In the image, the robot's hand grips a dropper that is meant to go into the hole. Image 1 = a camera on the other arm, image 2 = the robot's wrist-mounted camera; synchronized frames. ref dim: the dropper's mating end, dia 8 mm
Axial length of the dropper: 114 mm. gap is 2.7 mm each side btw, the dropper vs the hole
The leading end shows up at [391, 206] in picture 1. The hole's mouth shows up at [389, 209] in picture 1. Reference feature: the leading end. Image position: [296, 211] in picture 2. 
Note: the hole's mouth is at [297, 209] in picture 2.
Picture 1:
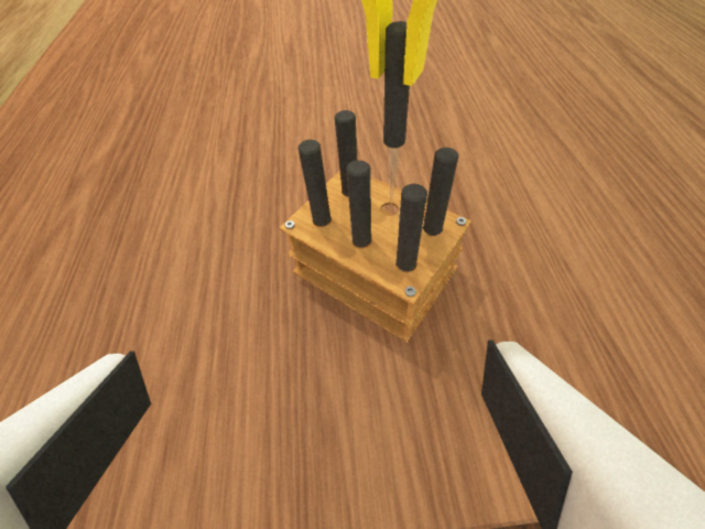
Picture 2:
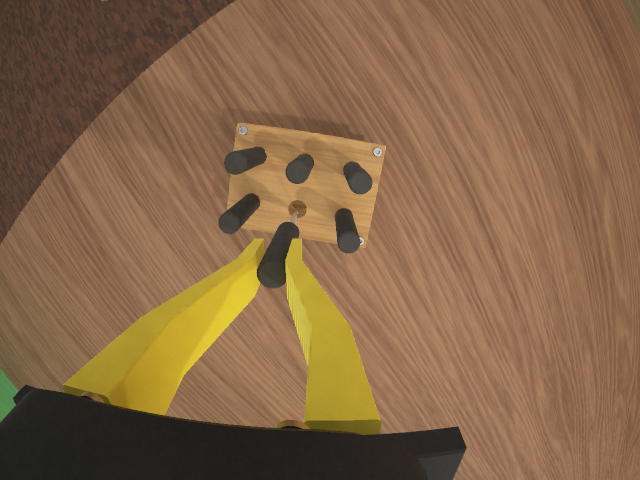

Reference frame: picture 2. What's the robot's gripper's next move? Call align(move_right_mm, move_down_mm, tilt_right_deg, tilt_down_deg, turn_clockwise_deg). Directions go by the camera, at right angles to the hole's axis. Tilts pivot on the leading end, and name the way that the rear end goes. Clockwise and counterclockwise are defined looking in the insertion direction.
align(0.6, -1.3, 0, 0, 0)
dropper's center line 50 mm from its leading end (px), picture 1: [394, 146]
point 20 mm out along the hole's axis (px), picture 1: [390, 187]
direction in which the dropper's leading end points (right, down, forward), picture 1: [0.05, 0.58, 0.81]
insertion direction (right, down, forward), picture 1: [0.05, 0.58, 0.81]
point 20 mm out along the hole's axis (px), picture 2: [294, 215]
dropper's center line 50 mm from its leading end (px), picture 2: [288, 230]
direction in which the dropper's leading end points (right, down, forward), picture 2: [-0.01, -0.29, 0.96]
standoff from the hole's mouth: 1.7 mm
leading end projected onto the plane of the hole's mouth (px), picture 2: [296, 211]
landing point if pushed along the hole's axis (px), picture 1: [391, 208]
